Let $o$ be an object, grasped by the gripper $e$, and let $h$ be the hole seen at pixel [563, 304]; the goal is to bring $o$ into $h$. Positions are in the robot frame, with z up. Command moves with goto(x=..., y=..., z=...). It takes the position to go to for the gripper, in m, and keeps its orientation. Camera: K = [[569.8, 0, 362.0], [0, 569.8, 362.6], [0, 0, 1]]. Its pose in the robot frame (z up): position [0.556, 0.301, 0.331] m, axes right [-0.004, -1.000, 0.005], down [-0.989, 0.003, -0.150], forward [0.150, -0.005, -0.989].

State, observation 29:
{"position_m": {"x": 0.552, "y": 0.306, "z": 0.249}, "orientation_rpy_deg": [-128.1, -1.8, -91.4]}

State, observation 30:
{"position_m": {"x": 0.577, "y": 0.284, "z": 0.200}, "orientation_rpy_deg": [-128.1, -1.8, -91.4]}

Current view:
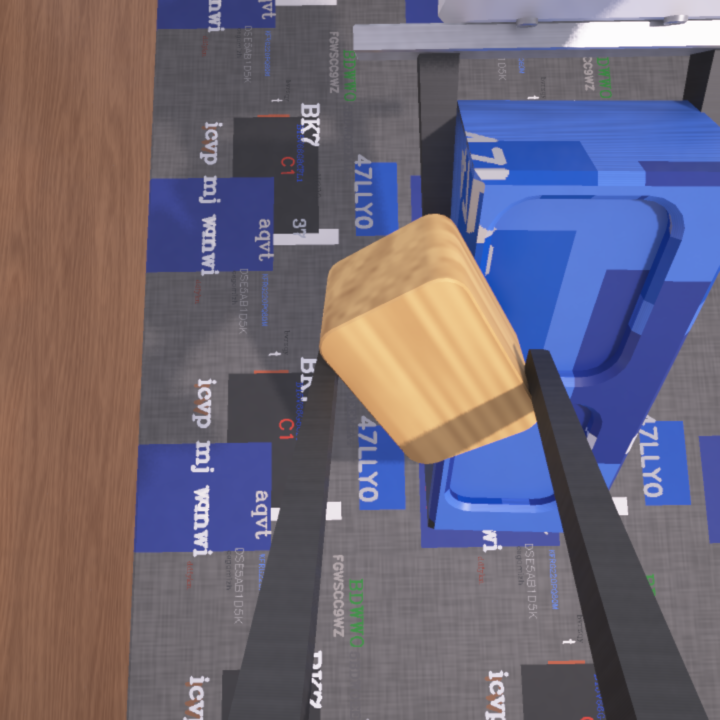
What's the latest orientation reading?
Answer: [-128.1, -1.8, -91.4]
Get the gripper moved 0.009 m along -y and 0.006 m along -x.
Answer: goto(x=0.571, y=0.275, z=0.200)
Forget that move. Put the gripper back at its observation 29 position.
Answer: goto(x=0.552, y=0.306, z=0.249)
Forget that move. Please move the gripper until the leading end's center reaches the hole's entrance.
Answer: goto(x=0.578, y=0.249, z=0.202)
